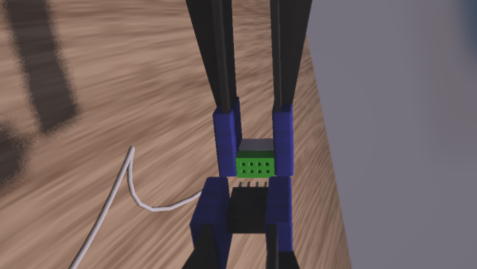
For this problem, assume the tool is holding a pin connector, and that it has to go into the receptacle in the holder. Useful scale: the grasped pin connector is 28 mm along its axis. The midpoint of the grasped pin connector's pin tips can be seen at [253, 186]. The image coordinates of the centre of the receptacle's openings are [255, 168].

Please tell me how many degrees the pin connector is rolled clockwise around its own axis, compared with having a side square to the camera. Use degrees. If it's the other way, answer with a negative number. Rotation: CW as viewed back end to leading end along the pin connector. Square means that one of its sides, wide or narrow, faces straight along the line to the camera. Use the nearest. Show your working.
Across its leading end, its midline runs from [239, 186] to [267, 186]
Square to the camera, that would run from [239, 184] to [267, 188]
So it's rolled about 11° anticlockwise
Final answer: -11
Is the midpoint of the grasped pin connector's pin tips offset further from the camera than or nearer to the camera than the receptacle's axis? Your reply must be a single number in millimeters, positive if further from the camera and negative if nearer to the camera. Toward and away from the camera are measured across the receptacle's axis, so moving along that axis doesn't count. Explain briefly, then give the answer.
Leading end at [253, 186], receptacle at [255, 168]
Gap along the axis ≈ 10.0 mm
Pushed straight in, it lands at [255, 175]
Its miss has a component of 6.9 px further from the camera
Scale that way ≈ 2.01 px/mm
Offset = 6.9 / 2.01 = 3.4 mm
Final answer: 3.4
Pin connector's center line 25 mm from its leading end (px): [248, 220]
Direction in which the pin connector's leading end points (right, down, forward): [-0.01, -0.37, 0.93]
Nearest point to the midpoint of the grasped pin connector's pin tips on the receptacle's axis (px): [252, 179]
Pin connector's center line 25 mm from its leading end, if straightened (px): [246, 220]
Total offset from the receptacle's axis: 3.6 mm
